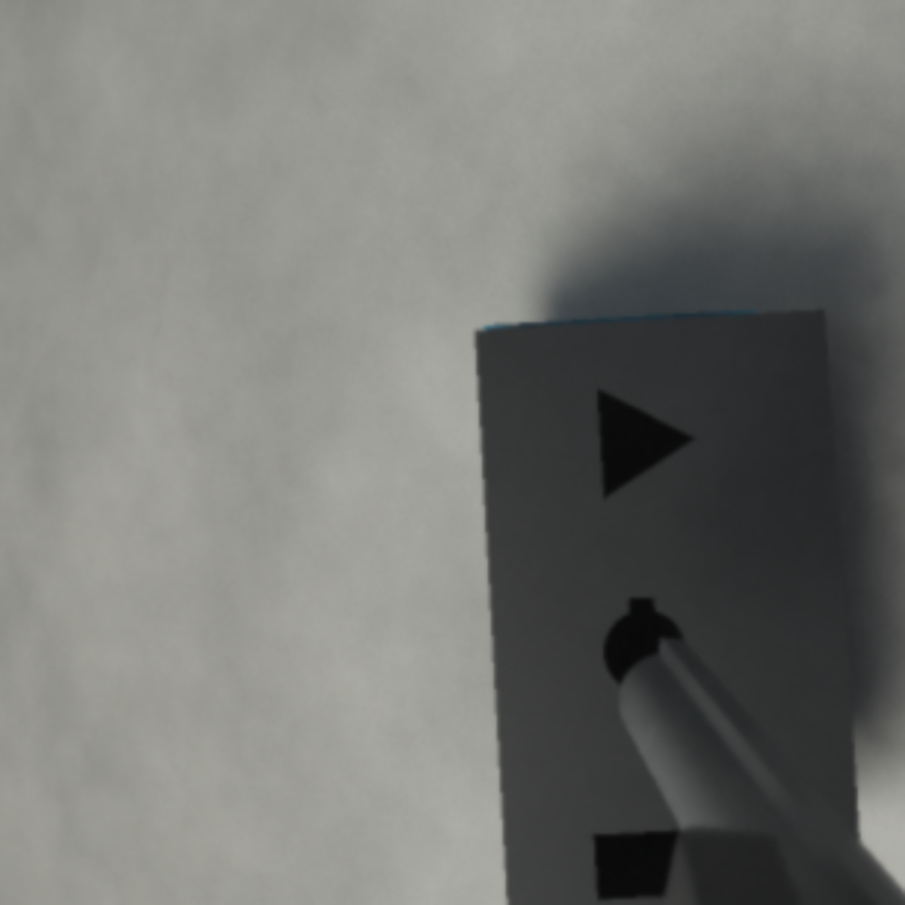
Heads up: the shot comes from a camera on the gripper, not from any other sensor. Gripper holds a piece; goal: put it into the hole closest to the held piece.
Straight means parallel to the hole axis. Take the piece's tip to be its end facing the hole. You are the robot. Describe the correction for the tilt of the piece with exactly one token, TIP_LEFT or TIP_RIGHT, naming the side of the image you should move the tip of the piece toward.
TIP_RIGHT

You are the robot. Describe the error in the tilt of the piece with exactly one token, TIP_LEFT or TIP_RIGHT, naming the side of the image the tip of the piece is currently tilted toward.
TIP_LEFT

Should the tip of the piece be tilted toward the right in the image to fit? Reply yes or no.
yes

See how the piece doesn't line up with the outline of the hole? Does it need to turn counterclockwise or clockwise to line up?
counterclockwise

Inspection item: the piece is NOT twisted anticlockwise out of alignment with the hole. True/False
True

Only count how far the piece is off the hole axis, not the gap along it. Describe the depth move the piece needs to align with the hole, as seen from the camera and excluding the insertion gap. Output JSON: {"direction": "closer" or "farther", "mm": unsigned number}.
{"direction": "farther", "mm": 1.8}

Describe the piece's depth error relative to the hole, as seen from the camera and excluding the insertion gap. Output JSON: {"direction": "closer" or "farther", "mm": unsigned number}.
{"direction": "closer", "mm": 1.8}
